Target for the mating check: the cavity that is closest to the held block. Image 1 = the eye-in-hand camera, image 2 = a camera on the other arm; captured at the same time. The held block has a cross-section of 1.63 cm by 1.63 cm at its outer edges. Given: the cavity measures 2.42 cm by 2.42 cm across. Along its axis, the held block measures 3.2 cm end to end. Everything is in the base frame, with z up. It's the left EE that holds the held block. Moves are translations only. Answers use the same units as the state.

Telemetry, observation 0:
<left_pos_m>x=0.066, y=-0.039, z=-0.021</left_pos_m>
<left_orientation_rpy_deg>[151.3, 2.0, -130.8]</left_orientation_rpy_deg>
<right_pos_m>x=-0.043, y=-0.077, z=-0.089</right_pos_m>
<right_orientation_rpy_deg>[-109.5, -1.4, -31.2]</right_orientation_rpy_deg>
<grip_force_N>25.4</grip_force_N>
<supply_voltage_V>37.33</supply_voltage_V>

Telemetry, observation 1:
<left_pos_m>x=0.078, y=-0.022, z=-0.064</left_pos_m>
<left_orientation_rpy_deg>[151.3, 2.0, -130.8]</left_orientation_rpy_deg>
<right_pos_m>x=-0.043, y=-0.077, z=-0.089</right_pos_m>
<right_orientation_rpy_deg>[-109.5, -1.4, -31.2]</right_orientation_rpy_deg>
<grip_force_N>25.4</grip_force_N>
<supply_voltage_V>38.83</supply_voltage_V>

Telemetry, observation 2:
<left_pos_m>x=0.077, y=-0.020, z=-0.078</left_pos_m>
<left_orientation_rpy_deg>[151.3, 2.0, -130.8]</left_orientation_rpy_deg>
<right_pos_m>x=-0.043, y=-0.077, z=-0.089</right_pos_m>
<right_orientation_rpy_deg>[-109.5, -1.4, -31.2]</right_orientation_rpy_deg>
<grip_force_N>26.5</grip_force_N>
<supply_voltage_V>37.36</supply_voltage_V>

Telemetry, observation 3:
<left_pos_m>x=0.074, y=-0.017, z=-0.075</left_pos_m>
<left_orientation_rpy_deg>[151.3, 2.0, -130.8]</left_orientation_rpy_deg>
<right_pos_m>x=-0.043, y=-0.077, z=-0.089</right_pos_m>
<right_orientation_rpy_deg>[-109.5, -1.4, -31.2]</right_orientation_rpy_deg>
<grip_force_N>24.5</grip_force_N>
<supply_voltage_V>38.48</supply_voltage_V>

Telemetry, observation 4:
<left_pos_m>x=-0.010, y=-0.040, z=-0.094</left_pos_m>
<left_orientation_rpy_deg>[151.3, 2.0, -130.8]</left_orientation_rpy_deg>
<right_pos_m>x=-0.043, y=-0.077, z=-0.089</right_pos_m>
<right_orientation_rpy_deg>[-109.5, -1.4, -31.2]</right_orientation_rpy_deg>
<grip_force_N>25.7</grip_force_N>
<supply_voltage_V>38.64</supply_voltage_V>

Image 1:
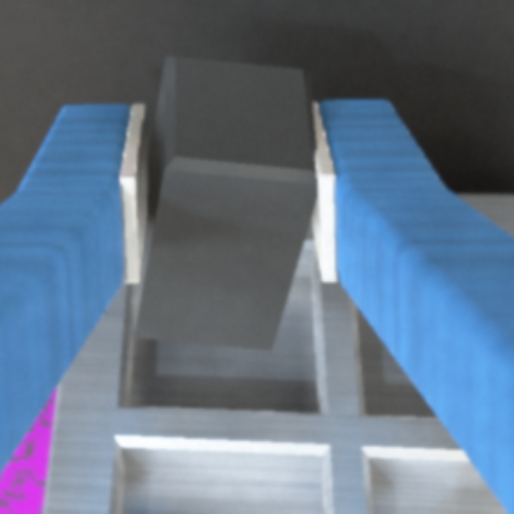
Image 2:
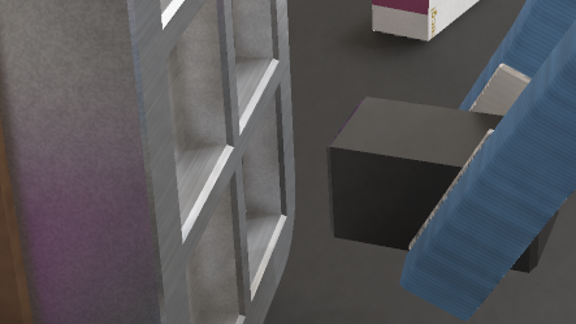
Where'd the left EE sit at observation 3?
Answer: x=0.074, y=-0.017, z=-0.075
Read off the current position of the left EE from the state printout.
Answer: x=-0.010, y=-0.040, z=-0.094
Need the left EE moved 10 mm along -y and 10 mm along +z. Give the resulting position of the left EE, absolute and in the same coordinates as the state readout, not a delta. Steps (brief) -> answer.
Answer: Now at x=-0.010, y=-0.040, z=-0.094
Move by x=0.000, y=-0.010, z=0.010
x: -0.010 + 0.000 = -0.010
y: -0.040 - 0.010 = -0.050
z: -0.094 + 0.010 = -0.084
Answer: x=-0.010, y=-0.050, z=-0.084
